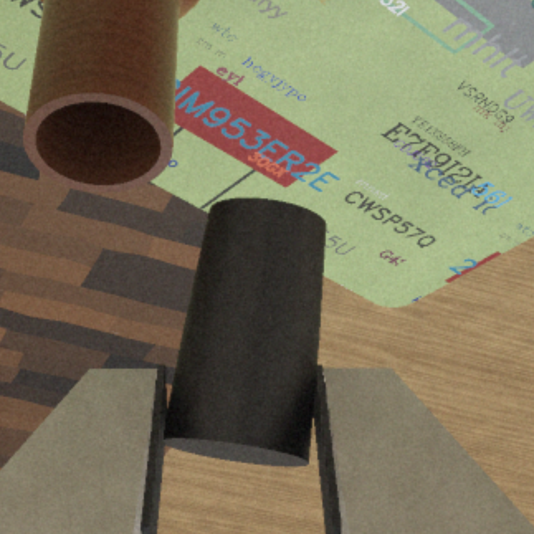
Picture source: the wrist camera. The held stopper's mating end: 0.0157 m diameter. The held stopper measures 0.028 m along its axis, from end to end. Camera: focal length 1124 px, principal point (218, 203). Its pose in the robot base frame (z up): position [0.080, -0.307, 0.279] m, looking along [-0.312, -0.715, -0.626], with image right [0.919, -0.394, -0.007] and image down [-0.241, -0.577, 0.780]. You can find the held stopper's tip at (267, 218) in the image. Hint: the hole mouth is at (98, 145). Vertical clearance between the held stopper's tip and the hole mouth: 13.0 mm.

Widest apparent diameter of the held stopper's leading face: 118 px
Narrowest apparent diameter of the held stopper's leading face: 37 px
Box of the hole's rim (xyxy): [35, 102, 160, 185]
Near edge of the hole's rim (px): (96, 101)
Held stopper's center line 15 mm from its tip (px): (250, 341)
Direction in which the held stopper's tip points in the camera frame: [0.15, -0.93, 0.33]
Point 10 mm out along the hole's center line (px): (92, 206)
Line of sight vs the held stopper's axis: 71.4°
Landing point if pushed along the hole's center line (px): (265, 137)

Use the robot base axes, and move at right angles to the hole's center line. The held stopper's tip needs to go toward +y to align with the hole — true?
Yes

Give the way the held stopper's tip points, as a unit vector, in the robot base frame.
[0.26, 0.25, -0.93]

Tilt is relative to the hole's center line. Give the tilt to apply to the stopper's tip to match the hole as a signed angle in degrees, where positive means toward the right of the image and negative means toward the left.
-7.0°

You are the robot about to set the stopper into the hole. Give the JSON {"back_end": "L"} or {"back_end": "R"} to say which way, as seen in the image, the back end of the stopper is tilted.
{"back_end": "L"}

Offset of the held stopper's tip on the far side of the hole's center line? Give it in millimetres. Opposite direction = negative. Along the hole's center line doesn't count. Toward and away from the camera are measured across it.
-2.7

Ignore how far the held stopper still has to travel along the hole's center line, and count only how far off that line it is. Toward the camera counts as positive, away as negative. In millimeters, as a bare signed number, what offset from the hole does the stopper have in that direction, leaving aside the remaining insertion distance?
2.7

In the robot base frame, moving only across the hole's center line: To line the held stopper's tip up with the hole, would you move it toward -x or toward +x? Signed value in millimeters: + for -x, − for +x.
20.2

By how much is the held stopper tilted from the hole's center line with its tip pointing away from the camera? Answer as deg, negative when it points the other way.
-19.9

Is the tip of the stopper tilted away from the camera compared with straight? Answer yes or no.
no

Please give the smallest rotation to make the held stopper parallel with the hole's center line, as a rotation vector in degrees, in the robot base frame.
[-15, 15, 0]

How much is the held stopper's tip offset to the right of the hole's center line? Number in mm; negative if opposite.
21.2

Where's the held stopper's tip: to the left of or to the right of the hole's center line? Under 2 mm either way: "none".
Right
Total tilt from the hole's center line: 21.0°
